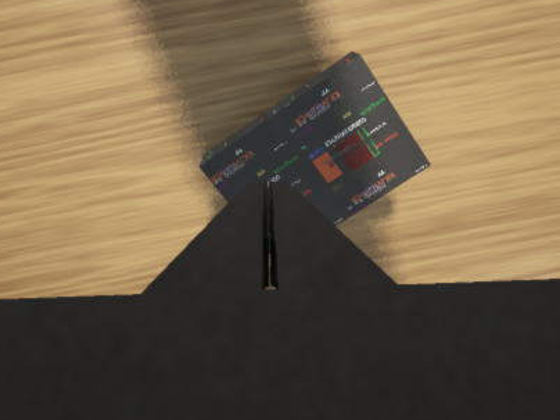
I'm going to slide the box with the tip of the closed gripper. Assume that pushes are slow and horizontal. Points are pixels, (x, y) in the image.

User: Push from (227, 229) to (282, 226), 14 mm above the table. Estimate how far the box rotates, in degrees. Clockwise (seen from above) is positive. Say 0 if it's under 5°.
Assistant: -16
